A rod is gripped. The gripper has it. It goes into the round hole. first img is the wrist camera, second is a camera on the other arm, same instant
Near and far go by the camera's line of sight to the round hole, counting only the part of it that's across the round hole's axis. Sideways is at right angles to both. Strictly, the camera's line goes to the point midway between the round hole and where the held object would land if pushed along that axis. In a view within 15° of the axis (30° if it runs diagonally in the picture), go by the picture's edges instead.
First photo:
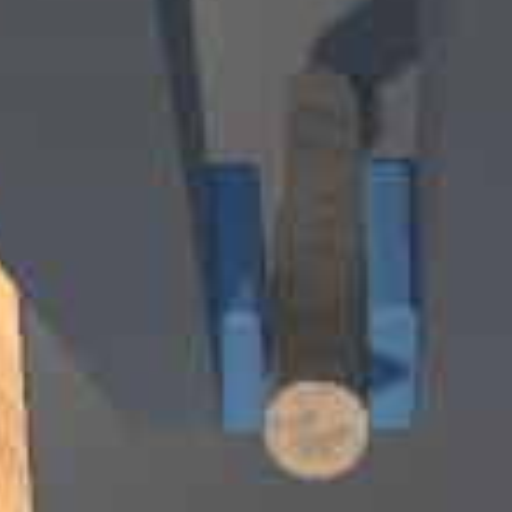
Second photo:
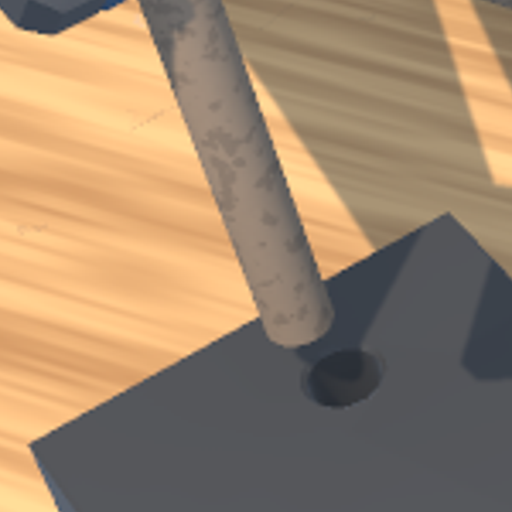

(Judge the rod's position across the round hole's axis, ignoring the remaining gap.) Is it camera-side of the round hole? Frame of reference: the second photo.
No.
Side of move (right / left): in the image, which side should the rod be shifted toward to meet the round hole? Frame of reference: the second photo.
Right
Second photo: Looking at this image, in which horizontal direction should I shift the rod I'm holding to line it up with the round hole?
To the right.
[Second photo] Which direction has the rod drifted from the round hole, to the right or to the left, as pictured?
It has drifted to the left.
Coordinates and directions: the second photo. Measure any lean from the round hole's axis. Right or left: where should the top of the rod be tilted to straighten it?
right
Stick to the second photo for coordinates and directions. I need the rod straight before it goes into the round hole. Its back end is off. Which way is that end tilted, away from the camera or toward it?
Away from the camera.
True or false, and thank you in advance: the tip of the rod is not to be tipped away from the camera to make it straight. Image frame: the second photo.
False
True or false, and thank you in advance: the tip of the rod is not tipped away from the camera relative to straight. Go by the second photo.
True
